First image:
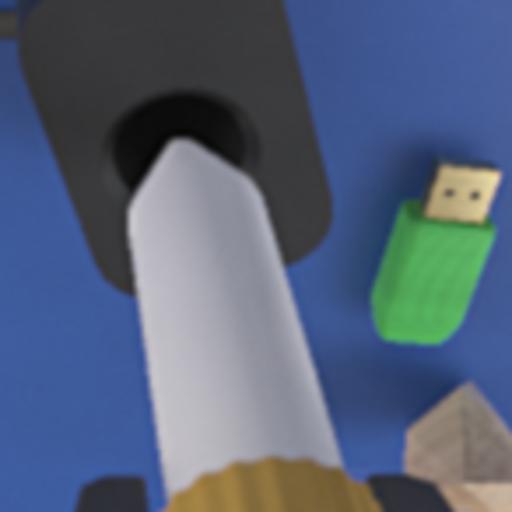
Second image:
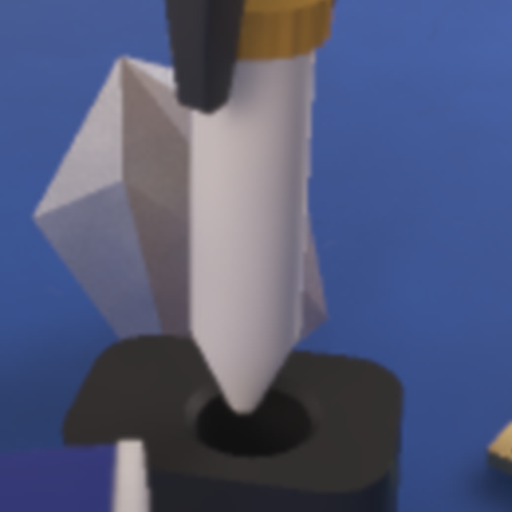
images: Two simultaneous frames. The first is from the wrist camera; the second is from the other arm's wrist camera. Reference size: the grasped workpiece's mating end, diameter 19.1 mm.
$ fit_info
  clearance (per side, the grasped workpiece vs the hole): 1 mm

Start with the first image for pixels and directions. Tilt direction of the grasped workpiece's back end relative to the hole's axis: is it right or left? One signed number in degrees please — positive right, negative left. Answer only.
-1
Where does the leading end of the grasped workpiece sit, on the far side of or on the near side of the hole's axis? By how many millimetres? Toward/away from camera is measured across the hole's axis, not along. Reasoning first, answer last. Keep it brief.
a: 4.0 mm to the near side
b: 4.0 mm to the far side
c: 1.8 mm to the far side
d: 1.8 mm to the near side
The first image: tip at (181, 152), hole at (180, 158)
The second image: tip at (243, 404), hole at (253, 413)
Let g be the gap along the axis, d the offset away from the first image's camera, and s the offset to the right in the first image
s ≈ 0.4 mm
In the first image it looks -0.8 mm out along the axis: 0.53 g + 0.85 d = -0.8
In the second image it looks 1.6 mm out along the axis: 0.79 g - 0.16 d + 0.59 s = 1.6
Solving: g = 1.4 mm, d = -1.8 mm
So: d
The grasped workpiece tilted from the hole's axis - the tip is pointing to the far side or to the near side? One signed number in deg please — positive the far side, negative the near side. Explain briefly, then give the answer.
If it were straight, the grasped workpiece would be seen about 32° from end-on
It's seen about 34° from end-on
Its back end leans 34 - 32 = 2° to the far side, so its tip points to the near side
So: -2
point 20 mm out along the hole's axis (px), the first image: (197, 231)
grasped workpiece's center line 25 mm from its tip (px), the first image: (203, 251)
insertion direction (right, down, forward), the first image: [0.00, -0.52, 0.85]
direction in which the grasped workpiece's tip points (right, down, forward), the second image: [-0.02, 0.87, 0.49]
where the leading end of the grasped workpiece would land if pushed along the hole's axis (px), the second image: (243, 410)
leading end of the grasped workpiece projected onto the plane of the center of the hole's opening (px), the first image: (180, 148)
